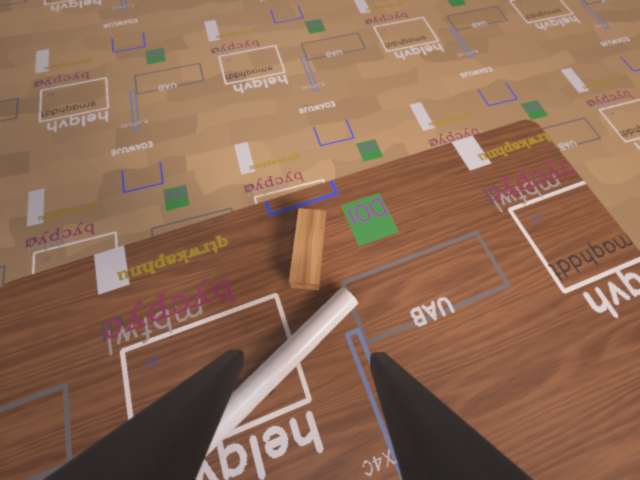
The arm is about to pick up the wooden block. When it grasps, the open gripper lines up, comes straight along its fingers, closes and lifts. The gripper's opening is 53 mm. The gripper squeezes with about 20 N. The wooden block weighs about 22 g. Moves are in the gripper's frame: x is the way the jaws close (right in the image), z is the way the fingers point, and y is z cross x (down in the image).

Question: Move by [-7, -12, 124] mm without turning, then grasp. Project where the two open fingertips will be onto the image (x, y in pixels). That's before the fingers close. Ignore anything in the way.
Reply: [273, 273] and [335, 274]

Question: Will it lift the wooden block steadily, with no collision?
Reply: Yes
